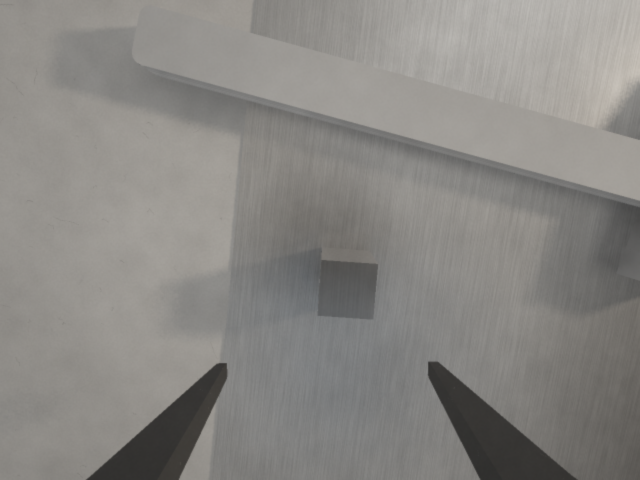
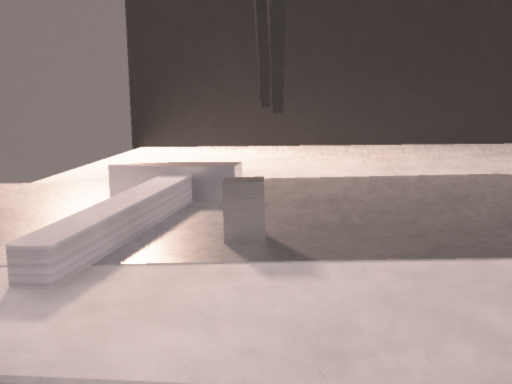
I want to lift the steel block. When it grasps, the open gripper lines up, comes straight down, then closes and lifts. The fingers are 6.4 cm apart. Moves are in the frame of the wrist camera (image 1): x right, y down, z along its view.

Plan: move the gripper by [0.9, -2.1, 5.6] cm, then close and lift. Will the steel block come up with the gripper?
Yes.

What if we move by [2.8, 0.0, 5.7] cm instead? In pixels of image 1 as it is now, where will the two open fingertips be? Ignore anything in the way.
[316, 331] and [458, 330]

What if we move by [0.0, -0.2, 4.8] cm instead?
[251, 331] and [399, 330]
